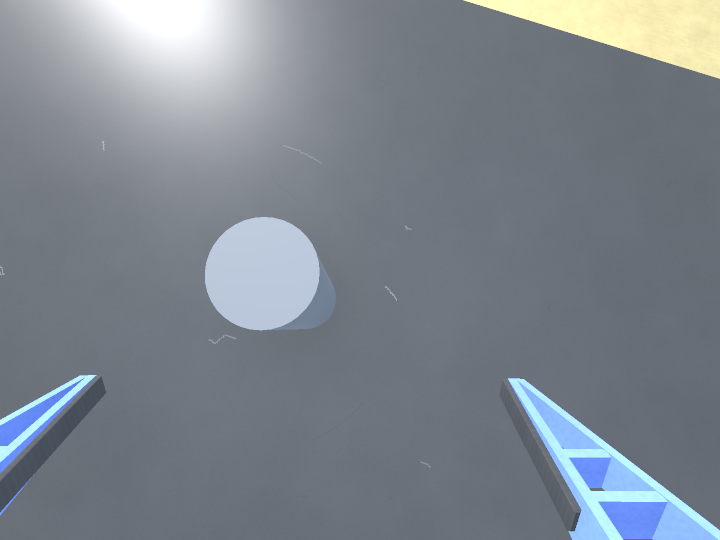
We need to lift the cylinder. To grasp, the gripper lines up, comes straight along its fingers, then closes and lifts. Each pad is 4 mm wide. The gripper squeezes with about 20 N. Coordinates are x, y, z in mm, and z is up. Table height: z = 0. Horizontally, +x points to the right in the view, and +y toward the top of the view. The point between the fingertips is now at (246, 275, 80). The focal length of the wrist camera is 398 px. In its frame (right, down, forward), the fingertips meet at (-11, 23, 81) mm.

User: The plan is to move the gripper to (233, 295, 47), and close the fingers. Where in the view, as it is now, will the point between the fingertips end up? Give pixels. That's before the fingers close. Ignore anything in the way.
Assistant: (277, 297)

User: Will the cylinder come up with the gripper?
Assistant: Yes
